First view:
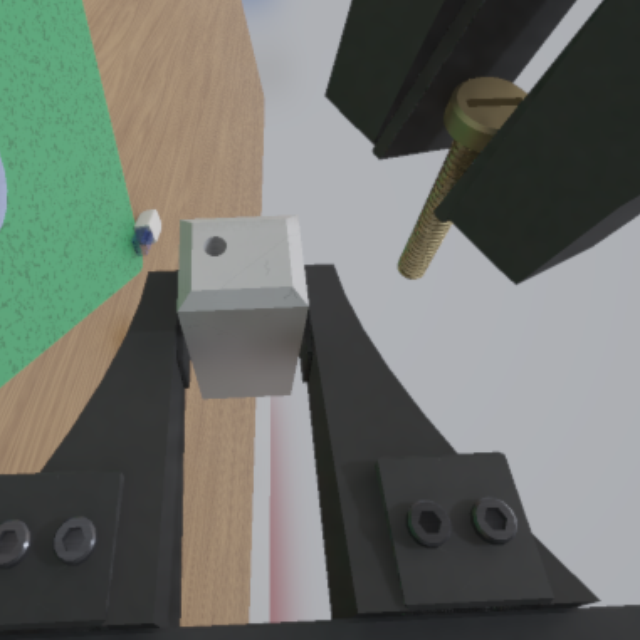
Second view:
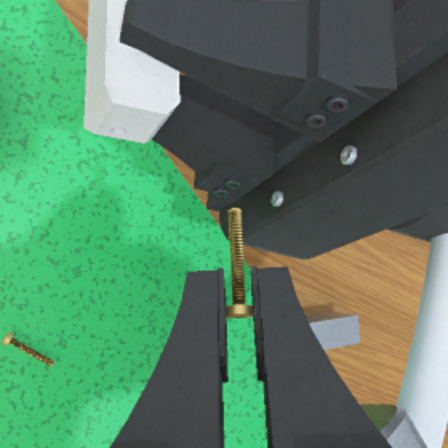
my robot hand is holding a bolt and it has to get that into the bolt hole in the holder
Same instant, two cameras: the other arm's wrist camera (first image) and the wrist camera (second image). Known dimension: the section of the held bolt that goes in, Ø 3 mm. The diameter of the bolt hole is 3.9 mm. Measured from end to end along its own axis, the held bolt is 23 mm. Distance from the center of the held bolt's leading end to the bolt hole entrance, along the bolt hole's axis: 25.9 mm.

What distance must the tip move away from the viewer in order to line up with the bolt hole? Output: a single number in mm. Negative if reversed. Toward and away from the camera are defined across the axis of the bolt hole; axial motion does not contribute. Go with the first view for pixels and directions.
15
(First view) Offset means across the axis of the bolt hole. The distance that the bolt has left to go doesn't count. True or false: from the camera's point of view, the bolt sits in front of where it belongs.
True
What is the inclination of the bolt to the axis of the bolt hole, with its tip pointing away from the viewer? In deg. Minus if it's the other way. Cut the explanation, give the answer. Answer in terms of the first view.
0
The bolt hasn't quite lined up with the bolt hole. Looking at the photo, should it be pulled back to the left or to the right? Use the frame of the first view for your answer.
It should be pulled back to the left.
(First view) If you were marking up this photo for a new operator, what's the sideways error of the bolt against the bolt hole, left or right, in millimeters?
Right, 25 mm
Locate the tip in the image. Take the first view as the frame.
(410, 268)
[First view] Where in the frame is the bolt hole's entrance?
(215, 246)
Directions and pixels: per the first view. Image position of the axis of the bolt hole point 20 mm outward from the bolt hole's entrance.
(205, 167)
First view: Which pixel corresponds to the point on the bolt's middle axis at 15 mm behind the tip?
(456, 177)
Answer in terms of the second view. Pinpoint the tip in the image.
(234, 210)
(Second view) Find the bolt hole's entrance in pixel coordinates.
(118, 130)
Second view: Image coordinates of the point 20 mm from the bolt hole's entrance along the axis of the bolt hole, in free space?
(117, 206)
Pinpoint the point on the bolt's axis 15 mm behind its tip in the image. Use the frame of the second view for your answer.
(237, 278)
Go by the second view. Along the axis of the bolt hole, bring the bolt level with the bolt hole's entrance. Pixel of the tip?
(229, 104)
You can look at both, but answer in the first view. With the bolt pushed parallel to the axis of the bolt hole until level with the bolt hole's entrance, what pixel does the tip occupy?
(366, 355)
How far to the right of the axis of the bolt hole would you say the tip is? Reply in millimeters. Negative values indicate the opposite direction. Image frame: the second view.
27
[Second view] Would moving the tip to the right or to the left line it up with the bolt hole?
Left
